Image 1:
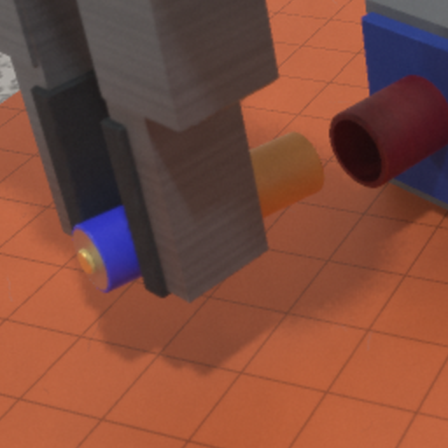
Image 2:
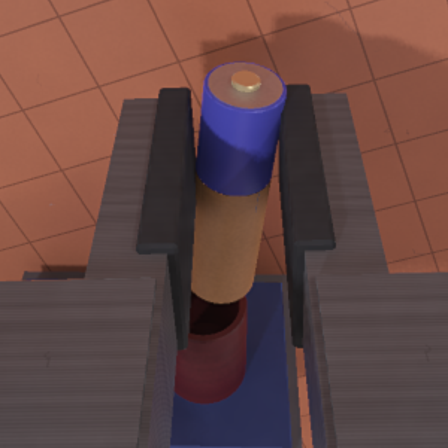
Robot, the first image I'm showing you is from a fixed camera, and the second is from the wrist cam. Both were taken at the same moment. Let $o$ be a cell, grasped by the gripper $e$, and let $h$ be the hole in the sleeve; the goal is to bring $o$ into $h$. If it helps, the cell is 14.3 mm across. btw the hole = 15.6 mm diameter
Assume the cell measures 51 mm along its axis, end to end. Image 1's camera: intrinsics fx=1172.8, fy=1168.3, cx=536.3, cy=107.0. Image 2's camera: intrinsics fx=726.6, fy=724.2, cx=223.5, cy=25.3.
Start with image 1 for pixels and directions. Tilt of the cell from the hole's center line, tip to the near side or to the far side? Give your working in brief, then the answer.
If it were straight, the cell would be seen about 59° from end-on
It's seen about 63° from end-on
Its tail end leans 63 - 59 = 4° to the far side, so its tip points to the near side
So: near side
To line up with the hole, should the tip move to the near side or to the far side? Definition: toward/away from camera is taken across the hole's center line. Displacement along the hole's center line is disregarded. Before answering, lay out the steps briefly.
Image 1: tip at (305, 161), hole at (357, 151)
Image 2: tip at (219, 275), hole at (204, 304)
Let g be the gap along the axis, d the offset away from image 1's camera, and s the offset downward in image 1
s ≈ -3.7 mm
In image 1 it looks 10.7 mm out along the axis: 0.84 g + 0.55 d = 10.7
In image 2 it looks 3.3 mm across the axis (right is positive): 0.82 d - 0.57 s = 3.3
Solving: g = 11.8 mm, d = 1.5 mm
So: near side
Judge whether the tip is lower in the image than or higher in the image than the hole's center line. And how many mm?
3.7 mm higher
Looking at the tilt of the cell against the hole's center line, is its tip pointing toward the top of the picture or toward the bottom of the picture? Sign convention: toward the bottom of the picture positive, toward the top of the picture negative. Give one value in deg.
5
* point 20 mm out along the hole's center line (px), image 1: (288, 191)
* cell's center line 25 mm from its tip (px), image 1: (204, 207)
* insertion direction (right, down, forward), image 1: [0.63, -0.40, 0.67]
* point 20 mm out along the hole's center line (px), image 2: (202, 239)
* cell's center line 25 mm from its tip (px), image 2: (231, 189)
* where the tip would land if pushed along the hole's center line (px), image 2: (219, 312)
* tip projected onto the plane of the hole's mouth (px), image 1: (345, 138)
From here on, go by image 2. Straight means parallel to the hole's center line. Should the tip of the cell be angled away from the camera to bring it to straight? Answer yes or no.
no
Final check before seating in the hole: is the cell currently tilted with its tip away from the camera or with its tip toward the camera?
It is tilted with its tip 2° away from the camera.
